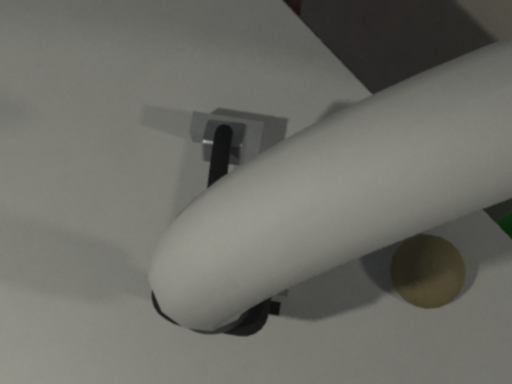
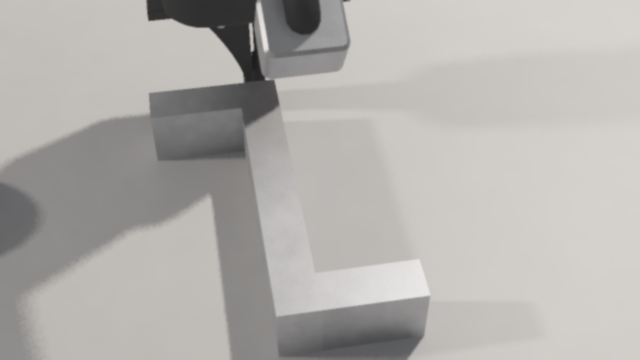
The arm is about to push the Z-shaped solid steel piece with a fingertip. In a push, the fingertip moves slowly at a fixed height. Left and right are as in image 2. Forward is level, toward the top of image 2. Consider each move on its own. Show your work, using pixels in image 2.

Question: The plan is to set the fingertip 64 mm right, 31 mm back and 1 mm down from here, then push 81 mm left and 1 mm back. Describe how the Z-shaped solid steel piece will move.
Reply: Center of mass: (276, 205)
Path: (368, 126) to (221, 127)
Looking along the push, its line passes 64 mm right of the center of mass.
Pushing on the right turns it counterclockwise.
Answer: It slides, and turns counterclockwise by about 20° (seen from above).

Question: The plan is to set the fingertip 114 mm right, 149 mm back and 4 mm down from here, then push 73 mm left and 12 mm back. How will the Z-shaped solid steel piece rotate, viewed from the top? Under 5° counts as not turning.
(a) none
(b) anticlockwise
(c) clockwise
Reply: Center of mass: (276, 205)
Path: (483, 306) to (327, 328)
Looking along the push, its line passes 70 mm left of the center of mass.
Pushing on the left turns it clockwise.
Answer: c

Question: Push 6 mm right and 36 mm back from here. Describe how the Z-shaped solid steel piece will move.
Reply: Center of mass: (276, 205)
Path: (254, 88) to (262, 131)
Looking along the push, its line passes 1 mm left of the center of mass.
That leaves almost no lever to turn it.
Answer: It slides along with almost no turn.

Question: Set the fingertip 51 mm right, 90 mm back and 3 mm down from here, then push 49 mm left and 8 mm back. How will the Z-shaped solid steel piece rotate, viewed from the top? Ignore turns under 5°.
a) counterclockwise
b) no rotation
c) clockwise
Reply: Center of mass: (276, 205)
Path: (346, 208) to (249, 220)
Looking along the push, its line passes 1 mm left of the center of mass.
That leaves almost no lever to turn it.
Answer: b
